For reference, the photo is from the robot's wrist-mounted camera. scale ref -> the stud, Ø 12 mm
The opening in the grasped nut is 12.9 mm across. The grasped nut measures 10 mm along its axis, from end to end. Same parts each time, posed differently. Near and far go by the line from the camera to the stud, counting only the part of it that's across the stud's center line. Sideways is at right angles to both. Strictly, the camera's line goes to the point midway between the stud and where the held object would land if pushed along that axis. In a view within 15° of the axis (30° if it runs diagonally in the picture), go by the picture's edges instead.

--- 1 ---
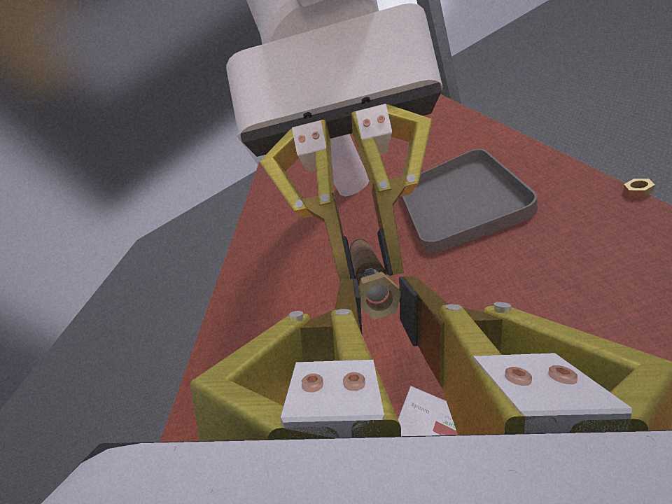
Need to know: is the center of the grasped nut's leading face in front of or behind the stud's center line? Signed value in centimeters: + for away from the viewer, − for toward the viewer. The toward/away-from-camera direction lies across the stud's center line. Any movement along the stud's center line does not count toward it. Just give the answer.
0.0
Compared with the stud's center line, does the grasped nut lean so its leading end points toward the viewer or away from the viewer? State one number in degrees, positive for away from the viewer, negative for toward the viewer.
0
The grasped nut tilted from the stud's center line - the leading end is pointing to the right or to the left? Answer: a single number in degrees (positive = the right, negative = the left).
0
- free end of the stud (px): x=376, y=291
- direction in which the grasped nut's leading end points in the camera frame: [0.03, -0.18, 0.98]

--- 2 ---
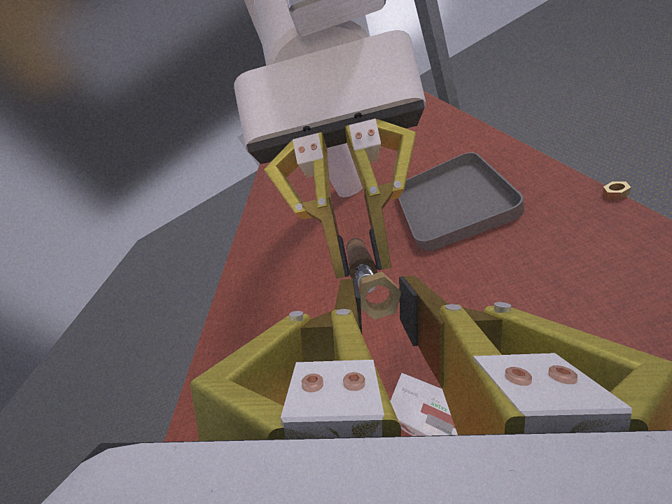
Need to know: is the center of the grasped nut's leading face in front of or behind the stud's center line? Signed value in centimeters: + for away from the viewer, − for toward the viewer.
-0.1
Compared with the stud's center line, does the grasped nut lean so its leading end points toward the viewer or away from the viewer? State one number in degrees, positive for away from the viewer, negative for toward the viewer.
0
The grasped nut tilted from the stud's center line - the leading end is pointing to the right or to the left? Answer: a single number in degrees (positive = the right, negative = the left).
0
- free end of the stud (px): x=367, y=283
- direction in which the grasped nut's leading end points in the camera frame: [0.03, -0.18, 0.98]

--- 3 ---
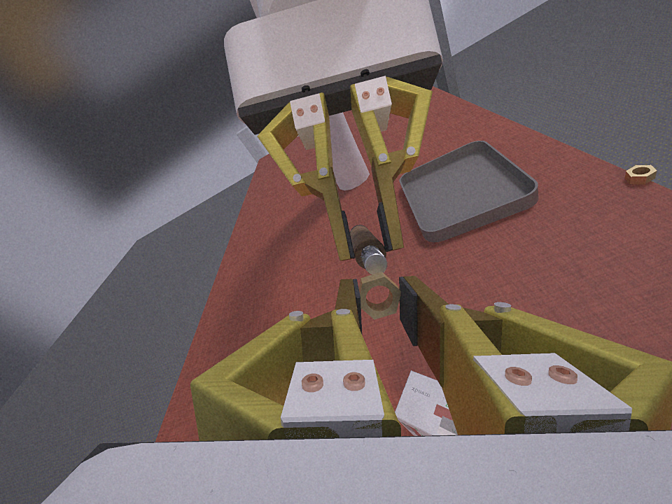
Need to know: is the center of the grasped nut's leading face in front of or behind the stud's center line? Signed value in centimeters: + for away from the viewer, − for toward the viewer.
1.3
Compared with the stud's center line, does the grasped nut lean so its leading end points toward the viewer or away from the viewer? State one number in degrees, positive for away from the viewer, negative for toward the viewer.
0
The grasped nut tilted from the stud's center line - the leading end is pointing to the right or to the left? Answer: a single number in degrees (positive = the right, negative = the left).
0
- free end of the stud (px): x=376, y=264
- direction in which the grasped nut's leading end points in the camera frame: [0.03, -0.17, 0.98]

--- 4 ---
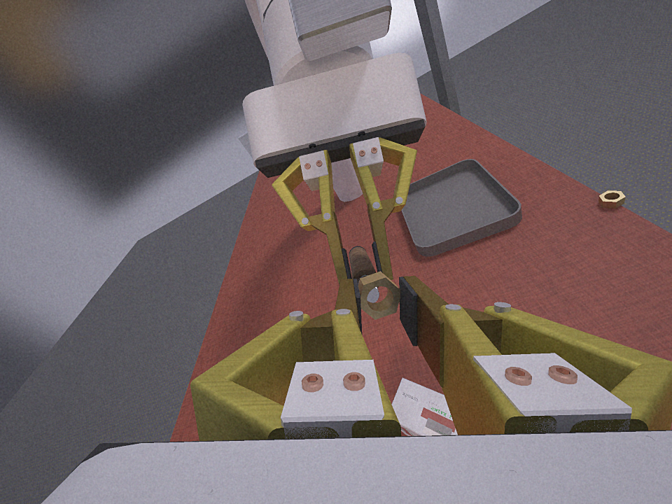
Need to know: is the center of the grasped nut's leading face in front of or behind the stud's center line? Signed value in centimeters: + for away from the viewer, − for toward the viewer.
-1.1
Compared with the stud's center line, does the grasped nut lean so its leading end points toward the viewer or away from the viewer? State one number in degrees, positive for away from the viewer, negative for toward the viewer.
-5
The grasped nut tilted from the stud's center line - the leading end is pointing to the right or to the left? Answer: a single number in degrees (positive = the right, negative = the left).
-5
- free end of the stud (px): x=370, y=295
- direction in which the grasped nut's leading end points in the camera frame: [-0.08, -0.23, 0.97]

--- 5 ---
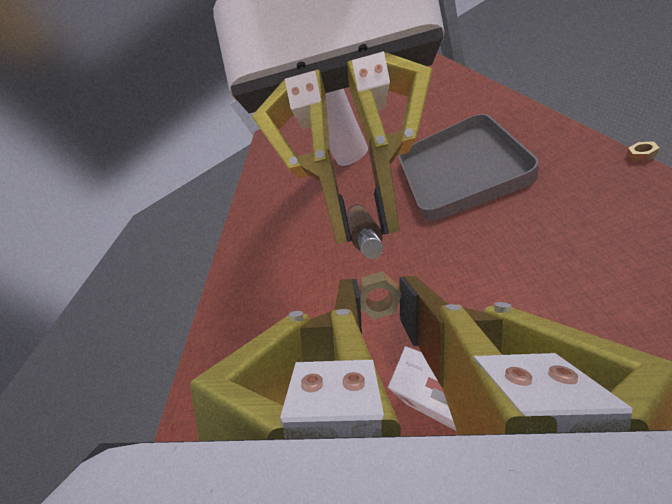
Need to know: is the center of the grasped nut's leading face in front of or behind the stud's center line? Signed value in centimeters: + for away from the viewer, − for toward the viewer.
2.0
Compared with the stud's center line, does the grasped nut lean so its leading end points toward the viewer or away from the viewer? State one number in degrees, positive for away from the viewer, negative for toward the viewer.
-5
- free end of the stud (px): x=372, y=249
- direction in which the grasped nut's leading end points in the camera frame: [0.02, -0.35, 0.94]

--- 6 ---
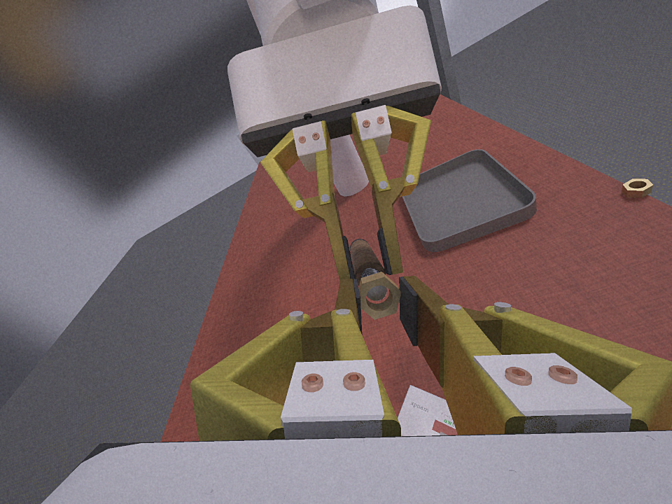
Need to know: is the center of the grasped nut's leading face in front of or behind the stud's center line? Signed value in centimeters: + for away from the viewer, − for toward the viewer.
0.0
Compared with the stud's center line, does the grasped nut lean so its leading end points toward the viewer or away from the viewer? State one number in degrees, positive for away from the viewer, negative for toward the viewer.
0
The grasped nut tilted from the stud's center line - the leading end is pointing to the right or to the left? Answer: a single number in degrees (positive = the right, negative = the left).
0
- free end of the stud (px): x=376, y=290
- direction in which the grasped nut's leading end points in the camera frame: [0.03, -0.18, 0.98]
